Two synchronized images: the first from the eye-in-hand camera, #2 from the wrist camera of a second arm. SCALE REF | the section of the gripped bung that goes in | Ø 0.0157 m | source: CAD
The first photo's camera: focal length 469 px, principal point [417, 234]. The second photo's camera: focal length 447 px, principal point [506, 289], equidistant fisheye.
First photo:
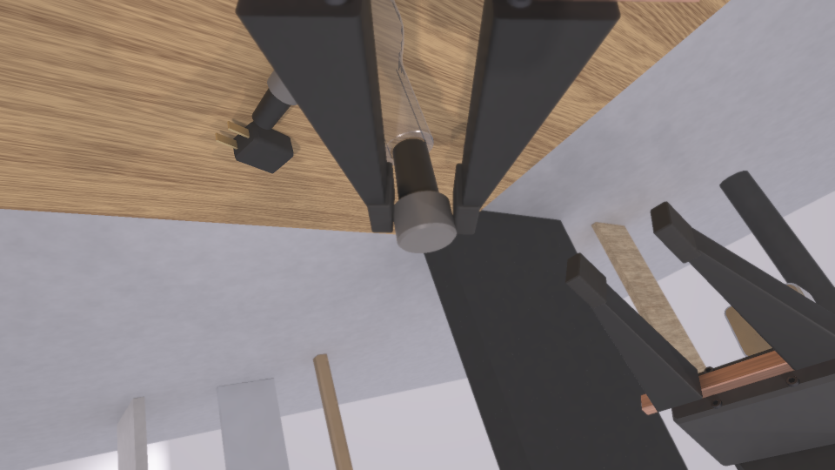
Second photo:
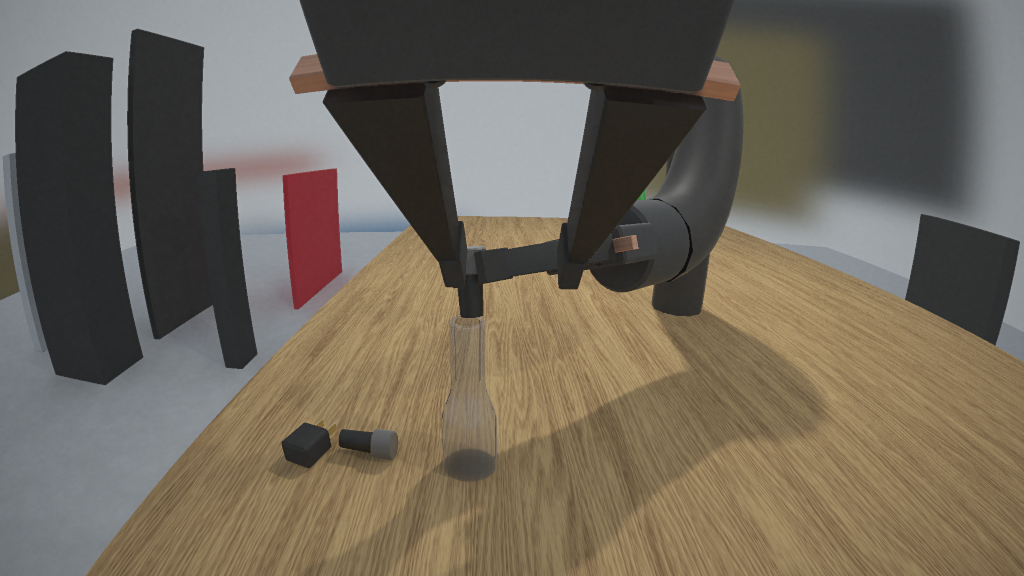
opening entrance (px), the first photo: [408, 149]
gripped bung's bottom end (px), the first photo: [410, 150]
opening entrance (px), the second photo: [467, 321]
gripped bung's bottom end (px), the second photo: [471, 315]
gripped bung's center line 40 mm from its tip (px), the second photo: [467, 250]
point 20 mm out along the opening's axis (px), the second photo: [467, 289]
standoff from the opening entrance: 3.0 mm
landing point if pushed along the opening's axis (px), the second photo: [472, 320]
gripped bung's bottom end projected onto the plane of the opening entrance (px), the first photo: [407, 144]
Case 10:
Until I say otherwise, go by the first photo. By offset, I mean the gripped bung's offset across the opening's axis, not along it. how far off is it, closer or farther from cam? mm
closer, 3.6 mm
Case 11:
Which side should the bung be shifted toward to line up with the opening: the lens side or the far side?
the far side
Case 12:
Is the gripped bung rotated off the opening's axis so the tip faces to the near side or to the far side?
far side
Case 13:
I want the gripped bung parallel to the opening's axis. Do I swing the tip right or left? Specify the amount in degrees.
left, 8°
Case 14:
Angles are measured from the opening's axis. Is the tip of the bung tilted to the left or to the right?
The tip is tilted to the right.
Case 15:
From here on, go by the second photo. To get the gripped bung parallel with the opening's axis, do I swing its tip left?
yes
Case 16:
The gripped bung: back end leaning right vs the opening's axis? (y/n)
no
